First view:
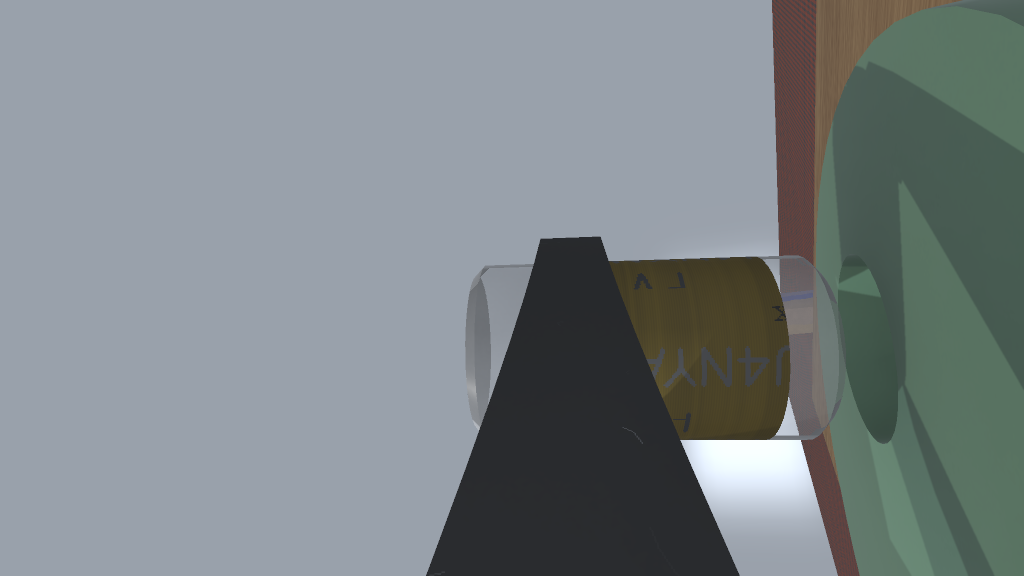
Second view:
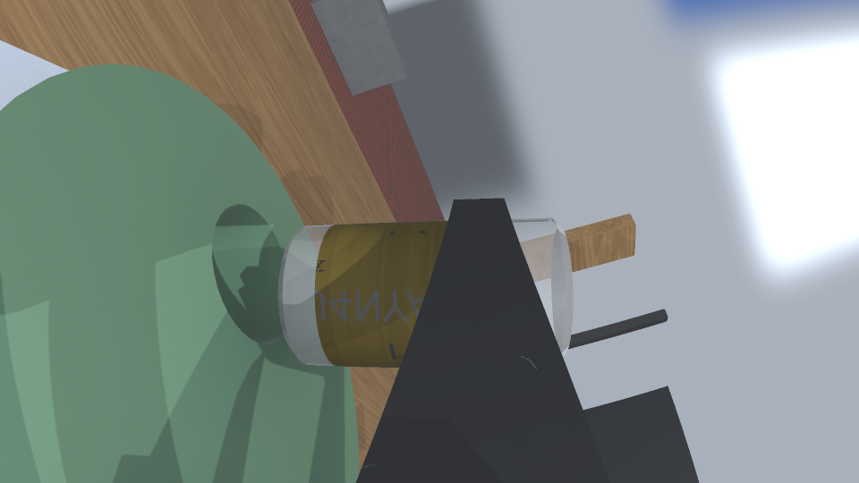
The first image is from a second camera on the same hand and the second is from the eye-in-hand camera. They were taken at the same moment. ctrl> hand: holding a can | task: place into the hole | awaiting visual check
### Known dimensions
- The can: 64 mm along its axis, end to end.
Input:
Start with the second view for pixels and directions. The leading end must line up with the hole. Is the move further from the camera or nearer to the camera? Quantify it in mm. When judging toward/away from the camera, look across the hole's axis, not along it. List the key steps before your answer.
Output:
The second view: leading end at (303, 295), hole at (256, 273)
The first view: leading end at (806, 345), hole at (863, 346)
Let g be the gap along the axis, d the offset away from the second view's camera, and s the offset downward in the second view
s ≈ 8.5 mm
In the second view it looks 10.1 mm out along the axis: 0.86 g + 0.51 d - 0.02 s = 10.1
In the first view it looks -1.0 mm across the axis (down is positive): -1.0 d - 0.03 s = -1.0
Solving: g = 11.5 mm, d = 0.7 mm
Answer: nearer, 0.7 mm
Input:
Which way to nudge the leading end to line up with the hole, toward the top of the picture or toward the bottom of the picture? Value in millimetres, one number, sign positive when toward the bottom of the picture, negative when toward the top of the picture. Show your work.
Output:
Leading end at (303, 295), hole at (256, 273)
Gap along the axis ≈ 11.5 mm
Pushed straight in, it lands at (265, 304)
Its miss has a component of 32.6 px toward the bottom of the picture
Scale that way ≈ 3.82 px/mm
Offset = 32.6 / 3.82 = 8.5 mm
Answer: -8.5
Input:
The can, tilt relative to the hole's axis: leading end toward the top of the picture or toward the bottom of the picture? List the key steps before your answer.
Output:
Leading end at (303, 295)
50 mm back along its center line: (503, 292)
If it were straight, that would be at (497, 246)
The difference has a component of 47.8 px toward the bottom of the picture
At about 4.25 px/mm, that's 47.8 / 4.25 = 11.2 mm
Its rear end leans asin(11.2 / 50) = 13° that way, so its leading end points toward the top of the picture
Answer: up
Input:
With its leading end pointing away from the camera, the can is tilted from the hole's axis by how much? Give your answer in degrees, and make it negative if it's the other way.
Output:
-3
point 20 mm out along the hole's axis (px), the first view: (755, 354)
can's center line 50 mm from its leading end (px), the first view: (546, 349)
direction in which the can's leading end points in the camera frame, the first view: [0.99, -0.03, -0.11]
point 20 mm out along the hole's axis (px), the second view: (323, 254)
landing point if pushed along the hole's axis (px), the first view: (874, 340)
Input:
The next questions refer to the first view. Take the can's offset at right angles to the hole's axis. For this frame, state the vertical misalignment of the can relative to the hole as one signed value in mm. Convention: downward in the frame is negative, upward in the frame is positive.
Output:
+1.0 mm
